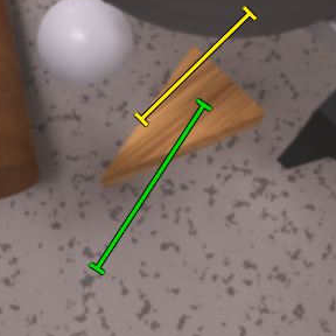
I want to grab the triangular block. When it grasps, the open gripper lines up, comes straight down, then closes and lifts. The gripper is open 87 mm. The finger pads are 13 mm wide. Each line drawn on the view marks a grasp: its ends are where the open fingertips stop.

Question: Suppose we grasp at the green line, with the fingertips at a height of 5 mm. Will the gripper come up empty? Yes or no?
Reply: Yes
